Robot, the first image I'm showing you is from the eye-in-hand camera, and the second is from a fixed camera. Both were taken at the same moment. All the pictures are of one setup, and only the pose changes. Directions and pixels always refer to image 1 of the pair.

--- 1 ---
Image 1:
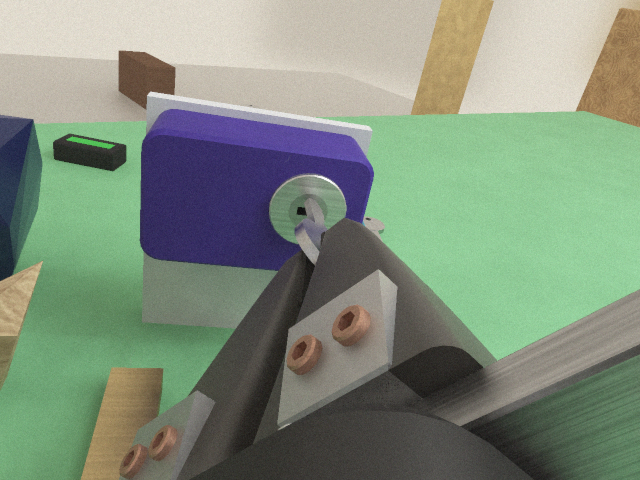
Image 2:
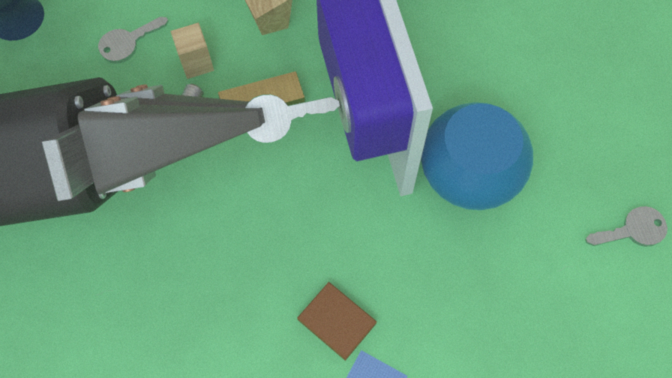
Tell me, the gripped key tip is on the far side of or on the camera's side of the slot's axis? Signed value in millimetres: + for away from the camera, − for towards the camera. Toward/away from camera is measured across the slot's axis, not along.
-3.0

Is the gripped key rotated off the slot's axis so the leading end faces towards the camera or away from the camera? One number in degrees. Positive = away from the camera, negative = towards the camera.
1

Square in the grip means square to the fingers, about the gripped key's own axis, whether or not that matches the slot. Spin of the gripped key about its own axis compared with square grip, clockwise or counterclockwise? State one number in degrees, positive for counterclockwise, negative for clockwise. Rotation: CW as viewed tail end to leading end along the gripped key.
0
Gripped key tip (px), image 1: (312, 203)
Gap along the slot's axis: 0.8 mm

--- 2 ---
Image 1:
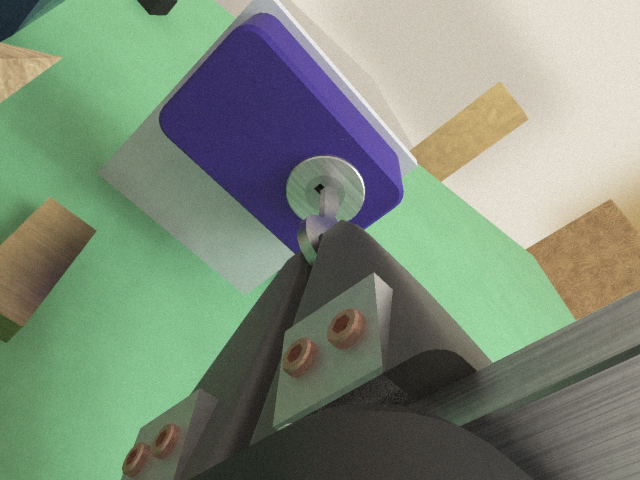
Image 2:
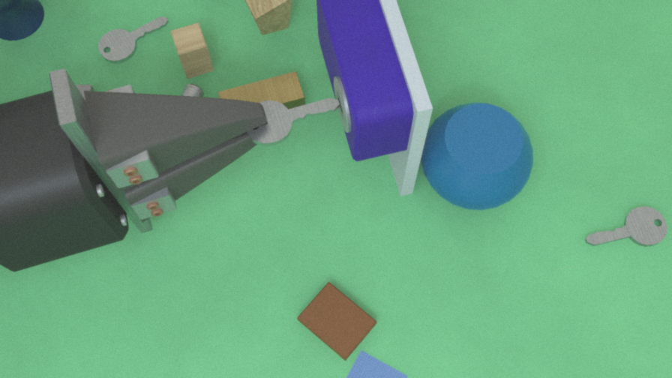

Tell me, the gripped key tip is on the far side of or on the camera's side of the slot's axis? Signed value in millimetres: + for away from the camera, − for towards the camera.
-1.6

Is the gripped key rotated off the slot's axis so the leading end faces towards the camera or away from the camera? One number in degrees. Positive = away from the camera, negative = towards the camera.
-2

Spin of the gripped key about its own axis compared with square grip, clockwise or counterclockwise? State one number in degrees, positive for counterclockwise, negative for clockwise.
0

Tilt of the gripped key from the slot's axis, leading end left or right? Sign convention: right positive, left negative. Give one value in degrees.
-3
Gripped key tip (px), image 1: (330, 190)
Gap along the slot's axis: 0.7 mm

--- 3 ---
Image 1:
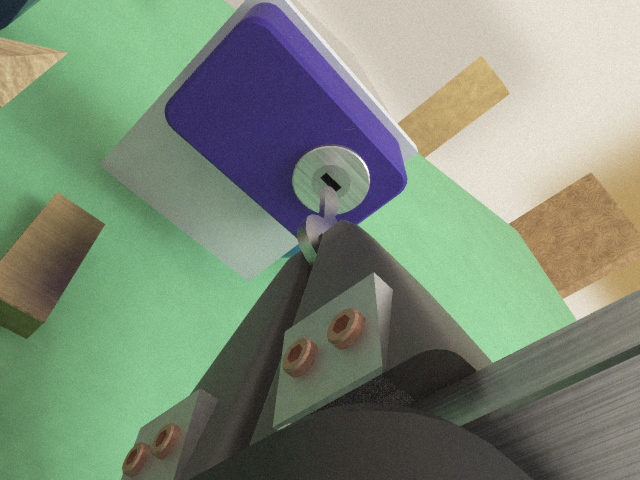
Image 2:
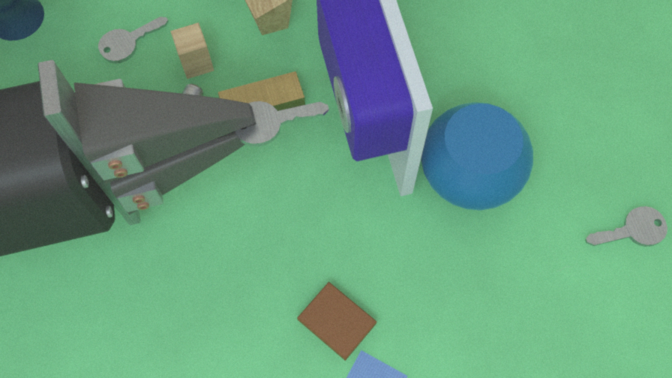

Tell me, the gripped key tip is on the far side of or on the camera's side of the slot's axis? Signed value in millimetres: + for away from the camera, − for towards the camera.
0.0

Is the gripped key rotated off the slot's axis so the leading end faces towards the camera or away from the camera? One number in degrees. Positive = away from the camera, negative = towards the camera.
0

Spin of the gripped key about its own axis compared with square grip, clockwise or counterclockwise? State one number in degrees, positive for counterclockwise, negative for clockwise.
0

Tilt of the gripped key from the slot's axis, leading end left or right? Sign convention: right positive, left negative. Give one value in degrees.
0
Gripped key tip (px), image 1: (330, 190)
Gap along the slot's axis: 5.4 mm
